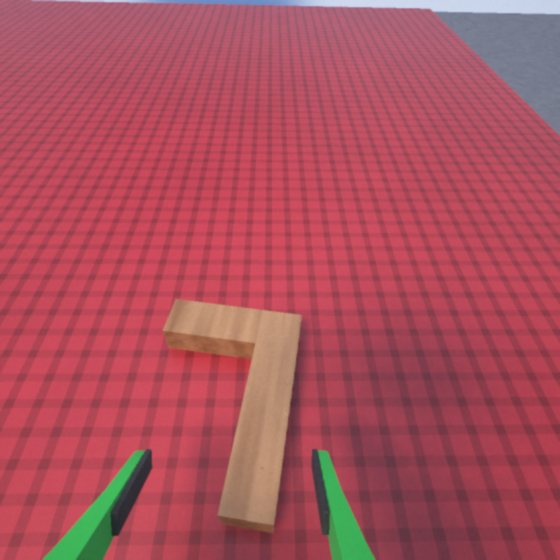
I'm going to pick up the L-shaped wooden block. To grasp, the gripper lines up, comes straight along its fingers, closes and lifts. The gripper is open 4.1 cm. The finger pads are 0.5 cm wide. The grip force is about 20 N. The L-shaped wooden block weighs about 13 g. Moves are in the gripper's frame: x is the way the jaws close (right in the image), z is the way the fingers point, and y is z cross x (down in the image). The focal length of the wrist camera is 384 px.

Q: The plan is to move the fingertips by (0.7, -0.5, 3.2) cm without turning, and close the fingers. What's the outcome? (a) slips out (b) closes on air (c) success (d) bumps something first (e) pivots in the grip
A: a
